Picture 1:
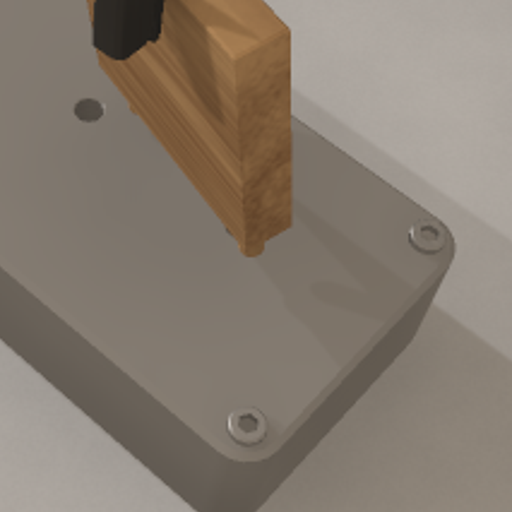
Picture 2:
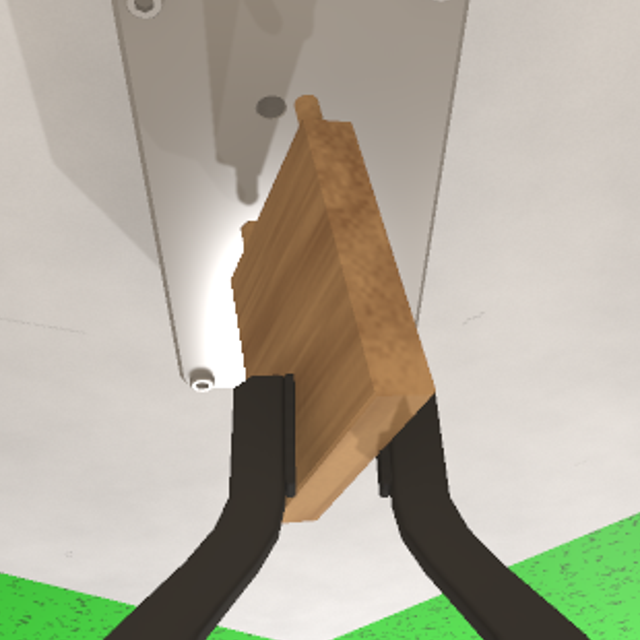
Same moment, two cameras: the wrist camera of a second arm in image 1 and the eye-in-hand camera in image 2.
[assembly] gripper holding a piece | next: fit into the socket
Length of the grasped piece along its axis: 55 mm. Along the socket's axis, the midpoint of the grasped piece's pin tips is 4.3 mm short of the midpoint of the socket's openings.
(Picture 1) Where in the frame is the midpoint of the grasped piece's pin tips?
[193, 174]

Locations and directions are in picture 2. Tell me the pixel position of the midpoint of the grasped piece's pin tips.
[275, 168]

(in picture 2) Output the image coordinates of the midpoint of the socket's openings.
[273, 178]

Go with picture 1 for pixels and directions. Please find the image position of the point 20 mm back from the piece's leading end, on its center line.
[185, 101]

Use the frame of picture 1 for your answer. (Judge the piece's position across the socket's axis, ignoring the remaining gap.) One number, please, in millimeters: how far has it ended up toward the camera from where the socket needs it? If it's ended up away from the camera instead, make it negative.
+4 mm

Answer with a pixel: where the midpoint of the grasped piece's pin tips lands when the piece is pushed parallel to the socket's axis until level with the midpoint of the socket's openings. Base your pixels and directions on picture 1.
[191, 189]

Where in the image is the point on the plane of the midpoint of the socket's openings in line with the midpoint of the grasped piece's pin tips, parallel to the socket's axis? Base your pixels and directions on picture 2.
[274, 152]

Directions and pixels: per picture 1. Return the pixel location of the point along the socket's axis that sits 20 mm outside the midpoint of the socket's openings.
[172, 94]

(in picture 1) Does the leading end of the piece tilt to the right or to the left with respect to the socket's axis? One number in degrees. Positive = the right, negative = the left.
9

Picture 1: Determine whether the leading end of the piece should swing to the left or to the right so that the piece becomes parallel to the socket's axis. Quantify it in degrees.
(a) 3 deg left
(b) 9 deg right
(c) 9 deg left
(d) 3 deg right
c

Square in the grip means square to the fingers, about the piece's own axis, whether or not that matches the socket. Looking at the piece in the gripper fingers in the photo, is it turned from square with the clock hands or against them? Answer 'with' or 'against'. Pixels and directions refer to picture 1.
with

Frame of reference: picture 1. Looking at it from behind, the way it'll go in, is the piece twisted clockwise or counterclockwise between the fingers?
clockwise

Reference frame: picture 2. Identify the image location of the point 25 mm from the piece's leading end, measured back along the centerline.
[301, 284]

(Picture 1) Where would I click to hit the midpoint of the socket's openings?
[163, 165]

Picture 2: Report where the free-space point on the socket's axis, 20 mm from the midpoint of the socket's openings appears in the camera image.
[281, 257]

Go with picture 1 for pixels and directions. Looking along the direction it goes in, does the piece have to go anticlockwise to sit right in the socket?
Yes

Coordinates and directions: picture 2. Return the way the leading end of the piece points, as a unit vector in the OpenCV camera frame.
[-0.16, -0.76, 0.63]
